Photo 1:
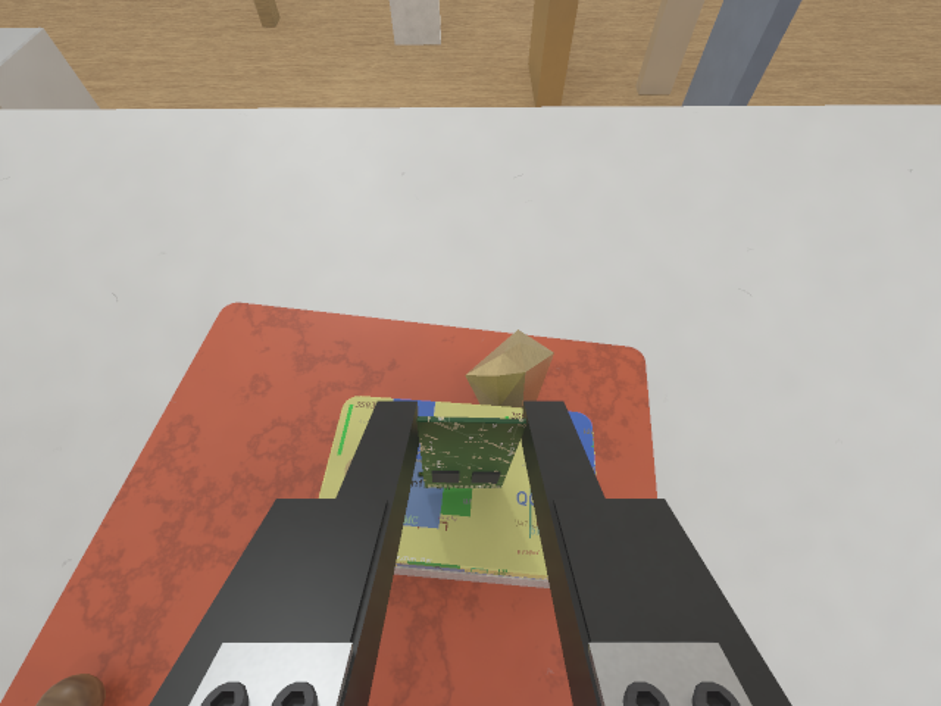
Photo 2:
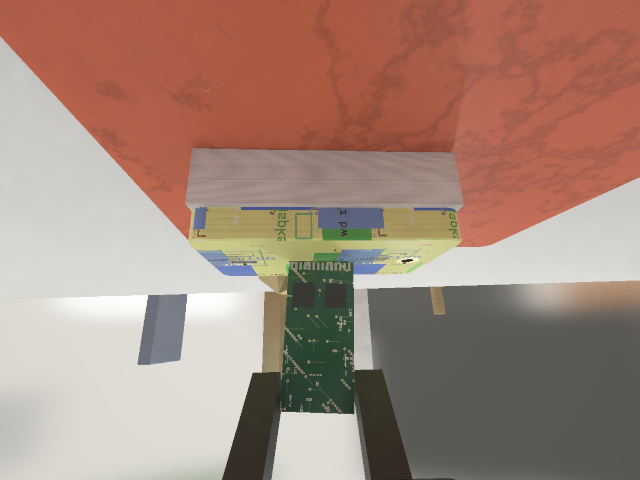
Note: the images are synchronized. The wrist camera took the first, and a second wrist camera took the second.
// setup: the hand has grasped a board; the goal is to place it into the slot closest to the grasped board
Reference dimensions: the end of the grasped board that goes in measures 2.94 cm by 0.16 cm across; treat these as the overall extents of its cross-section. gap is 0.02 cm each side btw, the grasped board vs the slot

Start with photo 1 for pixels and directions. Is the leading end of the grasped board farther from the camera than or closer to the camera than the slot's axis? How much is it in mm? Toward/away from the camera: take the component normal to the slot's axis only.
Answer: 3.9 mm closer
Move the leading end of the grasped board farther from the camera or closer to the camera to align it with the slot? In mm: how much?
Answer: 3.9 mm farther
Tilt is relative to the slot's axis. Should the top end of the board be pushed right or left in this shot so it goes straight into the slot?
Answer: Left.
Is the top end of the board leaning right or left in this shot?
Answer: Right.
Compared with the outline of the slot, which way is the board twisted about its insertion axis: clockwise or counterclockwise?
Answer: It's twisted counterclockwise.
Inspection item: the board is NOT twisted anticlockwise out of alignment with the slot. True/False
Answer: False
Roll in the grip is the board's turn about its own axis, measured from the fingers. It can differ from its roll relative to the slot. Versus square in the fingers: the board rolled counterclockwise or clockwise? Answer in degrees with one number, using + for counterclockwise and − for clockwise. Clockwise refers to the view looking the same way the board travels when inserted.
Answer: 0
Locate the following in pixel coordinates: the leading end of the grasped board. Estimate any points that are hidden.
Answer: (462, 486)
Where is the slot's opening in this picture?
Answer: (456, 477)
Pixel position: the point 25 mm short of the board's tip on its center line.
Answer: (465, 464)
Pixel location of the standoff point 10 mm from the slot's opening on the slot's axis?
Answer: (455, 469)
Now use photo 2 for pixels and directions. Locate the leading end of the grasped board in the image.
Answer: (321, 261)
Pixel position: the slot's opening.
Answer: (326, 261)
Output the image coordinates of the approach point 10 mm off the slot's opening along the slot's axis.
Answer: (327, 282)
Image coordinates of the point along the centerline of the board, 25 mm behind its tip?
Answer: (319, 318)
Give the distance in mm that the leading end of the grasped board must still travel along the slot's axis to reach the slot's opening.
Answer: 1.2 mm
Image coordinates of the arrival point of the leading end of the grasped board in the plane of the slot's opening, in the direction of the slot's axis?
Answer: (321, 259)
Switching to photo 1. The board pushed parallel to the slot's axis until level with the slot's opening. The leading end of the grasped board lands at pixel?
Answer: (463, 486)
